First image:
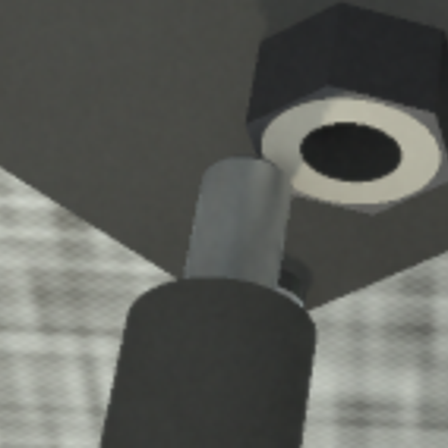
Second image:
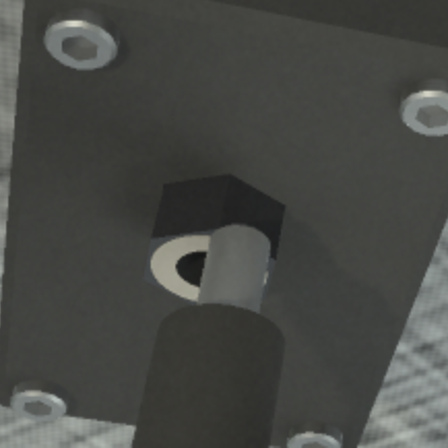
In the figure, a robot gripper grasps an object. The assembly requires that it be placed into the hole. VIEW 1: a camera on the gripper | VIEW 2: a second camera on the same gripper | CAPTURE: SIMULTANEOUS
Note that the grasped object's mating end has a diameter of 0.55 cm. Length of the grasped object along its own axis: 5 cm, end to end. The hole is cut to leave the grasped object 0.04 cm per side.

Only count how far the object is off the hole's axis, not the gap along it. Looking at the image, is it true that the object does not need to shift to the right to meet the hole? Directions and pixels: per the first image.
No
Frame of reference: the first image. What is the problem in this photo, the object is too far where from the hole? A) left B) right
A
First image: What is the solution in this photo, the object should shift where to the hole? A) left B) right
B
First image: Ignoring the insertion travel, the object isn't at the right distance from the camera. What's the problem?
It's too far from the camera.
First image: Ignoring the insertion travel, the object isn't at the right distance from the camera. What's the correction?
Bring it closer to the camera.
